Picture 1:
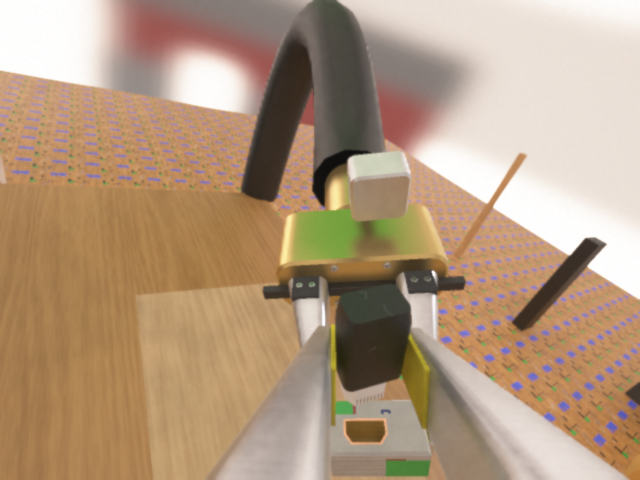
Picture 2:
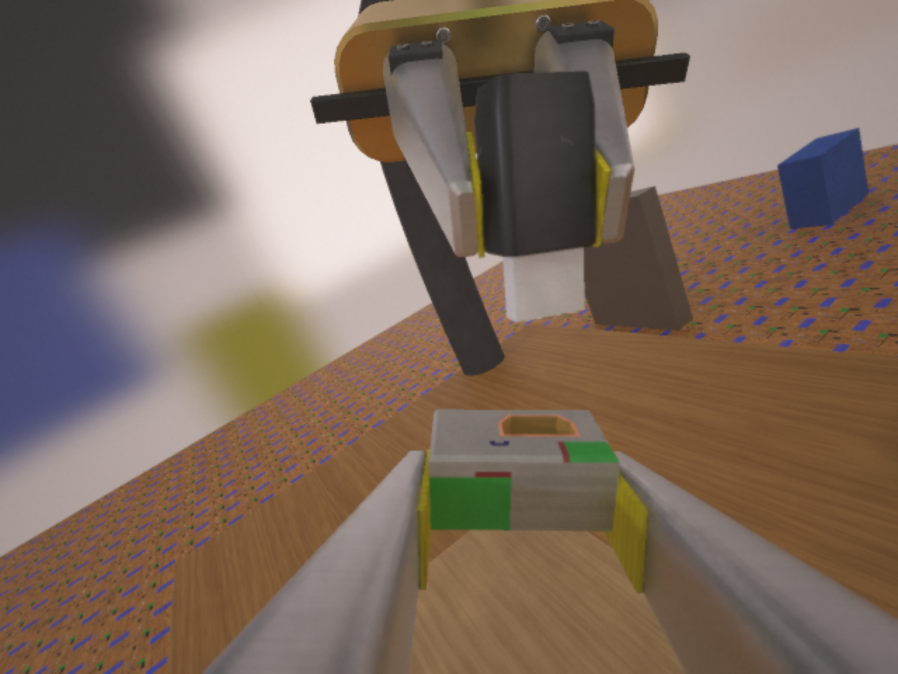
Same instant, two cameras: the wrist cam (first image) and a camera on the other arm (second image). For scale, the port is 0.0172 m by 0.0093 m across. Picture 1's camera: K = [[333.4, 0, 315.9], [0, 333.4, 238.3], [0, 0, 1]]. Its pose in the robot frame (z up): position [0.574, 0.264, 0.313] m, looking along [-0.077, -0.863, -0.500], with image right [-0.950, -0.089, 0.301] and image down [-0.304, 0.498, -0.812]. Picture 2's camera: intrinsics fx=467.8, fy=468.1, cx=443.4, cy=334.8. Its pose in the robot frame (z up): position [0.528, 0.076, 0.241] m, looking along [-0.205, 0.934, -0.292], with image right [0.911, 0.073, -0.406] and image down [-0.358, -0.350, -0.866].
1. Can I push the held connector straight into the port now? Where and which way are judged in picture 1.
Not yet. Swing the held connector's tail end 5.0° left, pivoting on its tip. Roll it 18.6° clockwise, as seen from its tail end. Then push it straight in.
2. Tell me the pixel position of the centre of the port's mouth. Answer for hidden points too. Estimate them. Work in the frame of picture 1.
(365, 431)
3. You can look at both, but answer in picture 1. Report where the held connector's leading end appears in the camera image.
(364, 391)
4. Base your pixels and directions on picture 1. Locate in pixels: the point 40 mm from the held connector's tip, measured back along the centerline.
(372, 320)
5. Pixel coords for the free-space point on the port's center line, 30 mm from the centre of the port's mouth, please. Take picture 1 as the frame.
(363, 389)
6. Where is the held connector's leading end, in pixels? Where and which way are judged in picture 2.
(541, 313)
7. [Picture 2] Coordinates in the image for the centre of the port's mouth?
(536, 425)
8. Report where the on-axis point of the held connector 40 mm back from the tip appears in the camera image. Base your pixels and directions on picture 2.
(533, 124)
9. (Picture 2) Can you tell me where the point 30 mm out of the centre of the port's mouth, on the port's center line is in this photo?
(542, 307)
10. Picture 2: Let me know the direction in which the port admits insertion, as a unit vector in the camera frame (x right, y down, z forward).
[0.01, 0.95, 0.31]
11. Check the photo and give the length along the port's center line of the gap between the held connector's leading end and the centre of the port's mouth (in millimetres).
29 mm
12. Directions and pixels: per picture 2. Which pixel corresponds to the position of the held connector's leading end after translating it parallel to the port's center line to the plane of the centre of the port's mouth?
(535, 425)
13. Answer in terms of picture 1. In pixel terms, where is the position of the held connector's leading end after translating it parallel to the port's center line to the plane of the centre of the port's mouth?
(365, 431)
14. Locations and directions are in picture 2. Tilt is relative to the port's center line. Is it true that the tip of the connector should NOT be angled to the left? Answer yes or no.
no
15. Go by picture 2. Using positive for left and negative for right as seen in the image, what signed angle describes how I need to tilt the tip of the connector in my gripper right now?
5.1°
